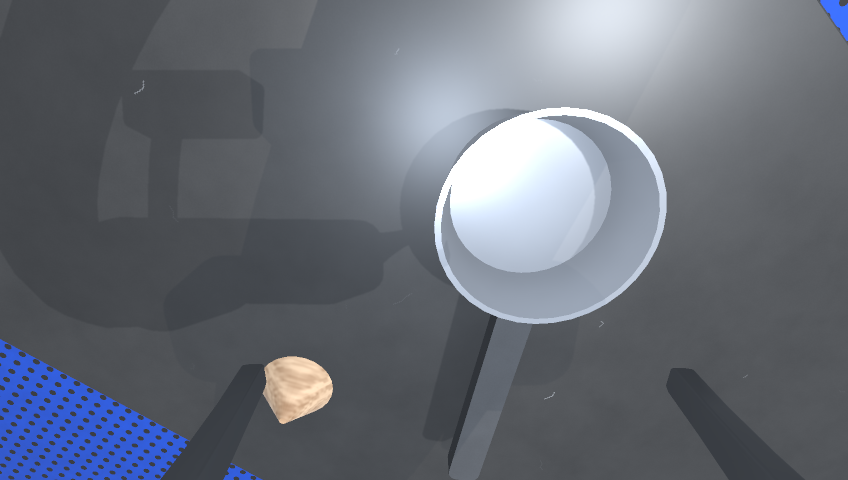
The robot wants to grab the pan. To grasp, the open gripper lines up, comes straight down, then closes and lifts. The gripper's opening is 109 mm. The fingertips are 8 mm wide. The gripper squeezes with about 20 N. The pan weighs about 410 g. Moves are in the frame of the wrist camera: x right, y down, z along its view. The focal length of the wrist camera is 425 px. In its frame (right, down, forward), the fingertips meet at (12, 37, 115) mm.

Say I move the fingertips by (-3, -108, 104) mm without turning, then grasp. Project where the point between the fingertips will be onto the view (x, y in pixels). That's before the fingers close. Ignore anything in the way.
(440, 101)

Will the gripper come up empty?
Yes
